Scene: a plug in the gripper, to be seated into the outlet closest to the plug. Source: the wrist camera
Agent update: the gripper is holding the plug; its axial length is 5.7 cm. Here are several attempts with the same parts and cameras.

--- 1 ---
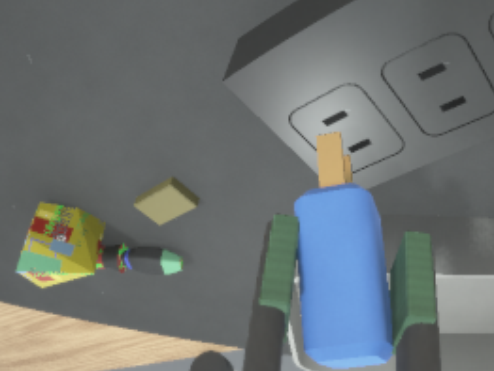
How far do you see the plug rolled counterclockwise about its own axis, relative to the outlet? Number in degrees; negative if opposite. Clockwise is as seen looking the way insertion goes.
-22
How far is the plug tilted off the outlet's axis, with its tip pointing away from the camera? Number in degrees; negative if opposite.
-16
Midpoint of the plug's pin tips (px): (334, 145)

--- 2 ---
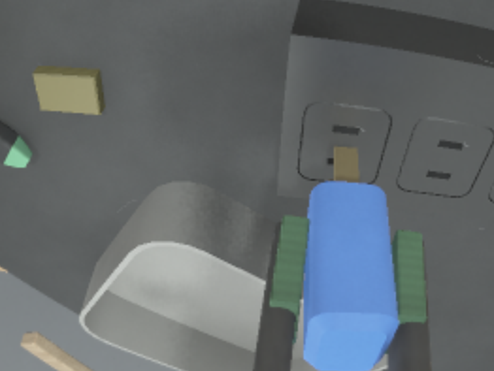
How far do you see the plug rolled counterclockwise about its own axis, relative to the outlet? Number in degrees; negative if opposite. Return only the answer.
0
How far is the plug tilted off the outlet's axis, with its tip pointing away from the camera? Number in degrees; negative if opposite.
0
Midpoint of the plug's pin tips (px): (342, 164)

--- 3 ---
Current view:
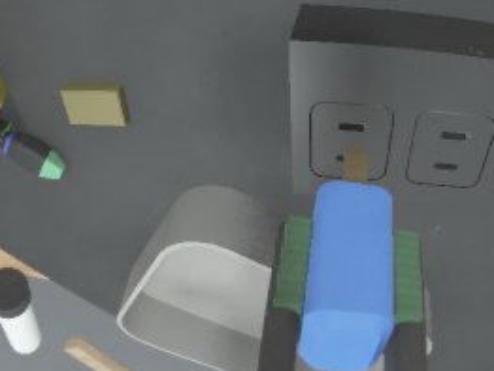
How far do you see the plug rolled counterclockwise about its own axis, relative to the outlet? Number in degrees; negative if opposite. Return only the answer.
-6
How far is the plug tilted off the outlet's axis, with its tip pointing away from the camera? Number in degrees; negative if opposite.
0
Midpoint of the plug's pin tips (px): (352, 166)

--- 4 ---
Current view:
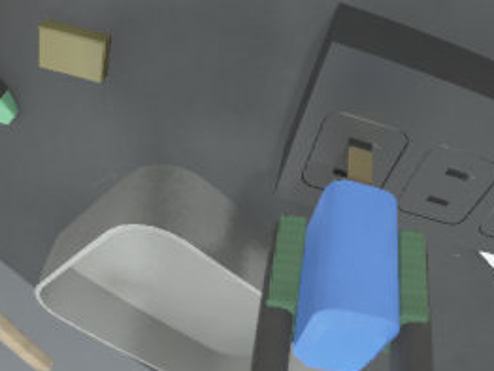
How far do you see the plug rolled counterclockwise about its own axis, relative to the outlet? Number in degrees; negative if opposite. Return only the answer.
0
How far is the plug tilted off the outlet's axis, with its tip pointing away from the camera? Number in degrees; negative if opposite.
0
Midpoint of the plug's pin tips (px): (352, 166)

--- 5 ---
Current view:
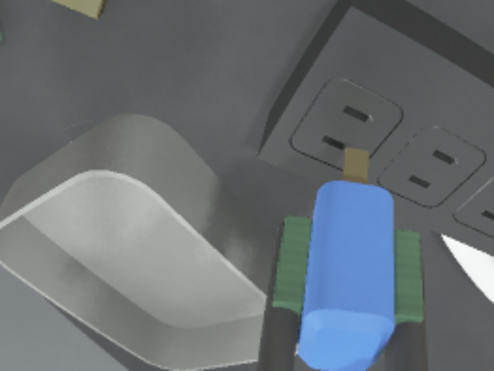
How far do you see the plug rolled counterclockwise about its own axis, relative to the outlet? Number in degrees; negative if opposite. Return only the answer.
+19
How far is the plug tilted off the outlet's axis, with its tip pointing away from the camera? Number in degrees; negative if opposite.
0
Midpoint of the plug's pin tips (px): (352, 166)

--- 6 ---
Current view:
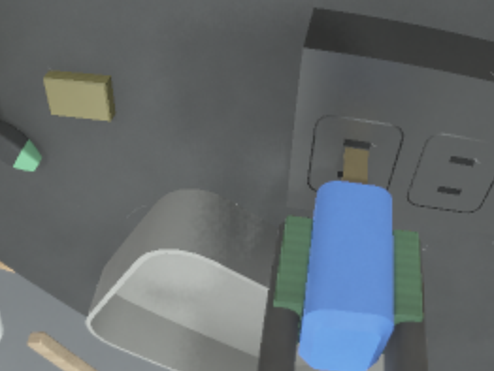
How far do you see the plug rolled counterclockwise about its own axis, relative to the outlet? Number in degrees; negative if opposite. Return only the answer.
0
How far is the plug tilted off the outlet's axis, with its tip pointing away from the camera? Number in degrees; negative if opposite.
0
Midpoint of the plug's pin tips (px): (352, 166)

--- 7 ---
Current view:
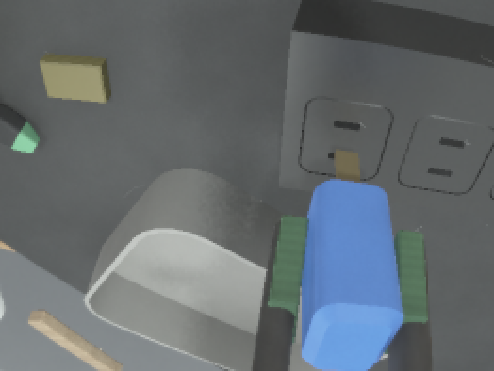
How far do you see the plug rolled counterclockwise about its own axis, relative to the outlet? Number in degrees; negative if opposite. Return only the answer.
-5
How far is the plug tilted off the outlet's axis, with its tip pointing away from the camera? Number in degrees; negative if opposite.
+6
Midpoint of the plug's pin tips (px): (341, 169)

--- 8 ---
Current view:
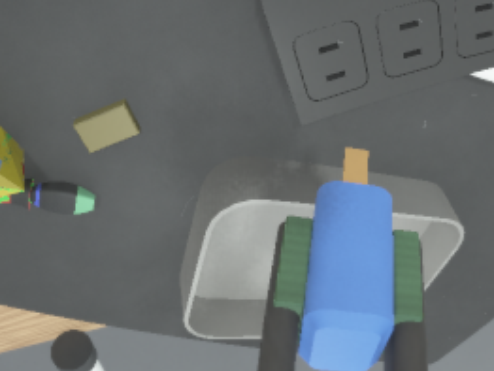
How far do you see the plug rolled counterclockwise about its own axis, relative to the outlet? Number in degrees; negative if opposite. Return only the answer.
-20
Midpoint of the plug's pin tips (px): (352, 166)
